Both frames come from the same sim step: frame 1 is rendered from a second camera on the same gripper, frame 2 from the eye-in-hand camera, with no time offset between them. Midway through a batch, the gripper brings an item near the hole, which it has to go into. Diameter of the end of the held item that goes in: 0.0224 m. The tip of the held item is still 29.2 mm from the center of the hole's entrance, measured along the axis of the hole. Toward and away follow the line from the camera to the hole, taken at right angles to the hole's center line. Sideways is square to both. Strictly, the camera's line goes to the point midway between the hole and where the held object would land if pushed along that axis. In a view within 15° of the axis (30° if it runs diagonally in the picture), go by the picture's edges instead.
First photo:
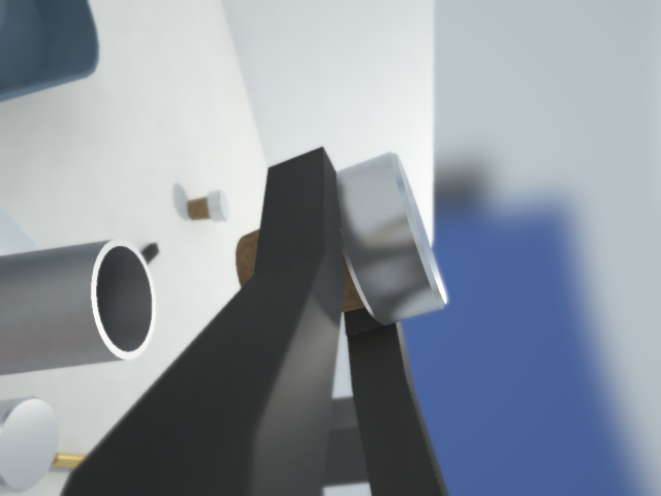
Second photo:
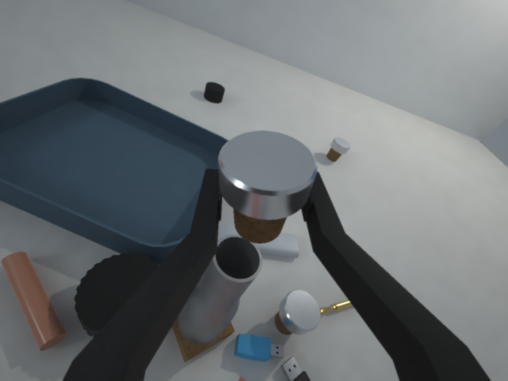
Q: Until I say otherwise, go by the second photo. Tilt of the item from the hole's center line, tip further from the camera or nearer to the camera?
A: Further
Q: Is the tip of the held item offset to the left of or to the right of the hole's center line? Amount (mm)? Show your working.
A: Tip at x=258, y=222, hole at x=238, y=256
Gap along the axis ≈ 29.2 mm
Pushed straight in, it lands at x=238, y=256
Its miss has a component of 0.1 px to the right
Scale that way ≈ 2.03 px/mm
Offset = 0.1 / 2.03 = 0.0 mm
Answer: 0.0 mm
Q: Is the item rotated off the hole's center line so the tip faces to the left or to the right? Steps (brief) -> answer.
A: Tip at x=258, y=222
30 mm back along its center line: x=266, y=168
If it were straight, that would be at x=289, y=170
The difference has a component of 20.2 px to the left
At about 3.02 px/mm, that's 20.2 / 3.02 = 6.7 mm
Its back end leans asin(6.7 / 30) = 13° that way, so its tip points to the right
Answer: Right
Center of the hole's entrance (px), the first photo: x=127, y=298
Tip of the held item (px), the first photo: x=260, y=280
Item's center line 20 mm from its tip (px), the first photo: x=349, y=251
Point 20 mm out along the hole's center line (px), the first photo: x=218, y=285
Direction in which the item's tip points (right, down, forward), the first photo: [-0.92, 0.30, 0.26]
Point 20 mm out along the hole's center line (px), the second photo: x=251, y=234
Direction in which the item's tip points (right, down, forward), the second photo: [-0.08, 0.69, 0.72]
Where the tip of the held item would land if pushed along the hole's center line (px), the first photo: x=127, y=298
